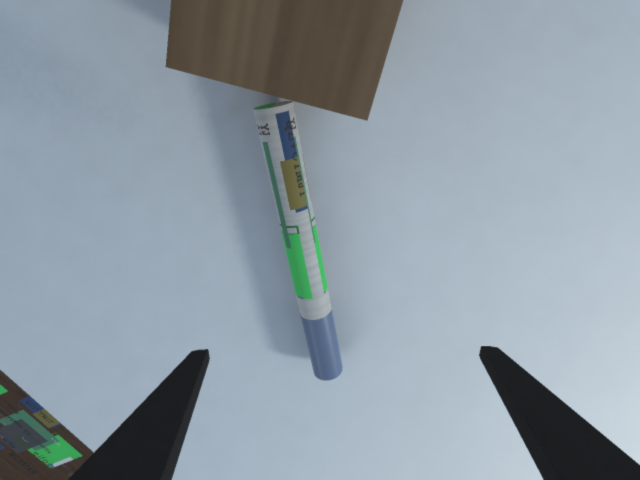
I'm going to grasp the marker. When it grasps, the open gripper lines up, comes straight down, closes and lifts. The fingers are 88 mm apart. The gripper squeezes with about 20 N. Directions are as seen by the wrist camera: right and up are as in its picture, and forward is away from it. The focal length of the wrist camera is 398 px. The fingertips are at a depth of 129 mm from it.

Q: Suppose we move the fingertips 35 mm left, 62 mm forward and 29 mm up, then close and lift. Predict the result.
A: It's held firmly, and lifts cleanly.
